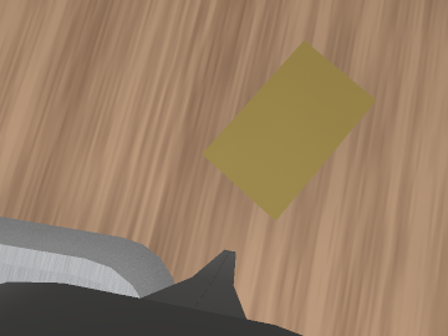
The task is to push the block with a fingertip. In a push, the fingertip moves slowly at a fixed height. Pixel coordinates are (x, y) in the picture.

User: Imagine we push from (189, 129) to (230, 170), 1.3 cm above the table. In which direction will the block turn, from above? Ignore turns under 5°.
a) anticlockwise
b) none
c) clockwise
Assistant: a
